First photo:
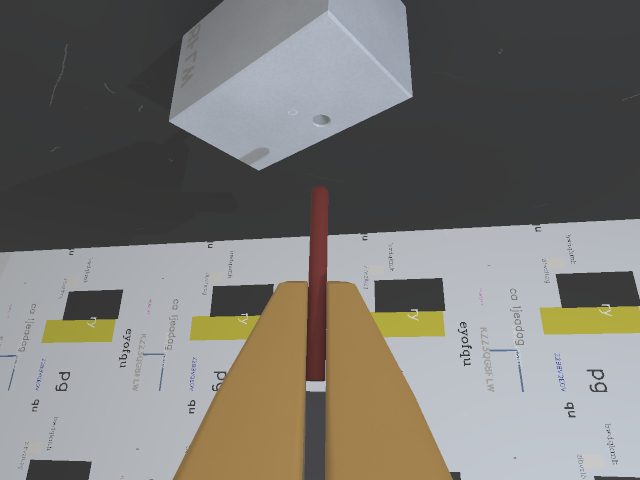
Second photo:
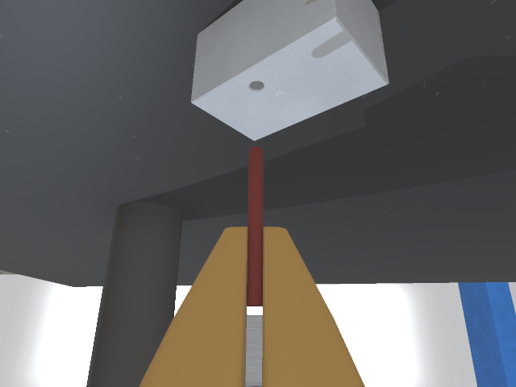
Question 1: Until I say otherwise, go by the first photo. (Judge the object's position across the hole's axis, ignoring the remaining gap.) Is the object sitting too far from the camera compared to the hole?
No
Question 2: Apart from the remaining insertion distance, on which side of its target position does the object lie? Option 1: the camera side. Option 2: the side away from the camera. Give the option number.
1
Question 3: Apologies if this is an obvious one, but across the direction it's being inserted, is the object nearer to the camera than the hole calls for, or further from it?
nearer
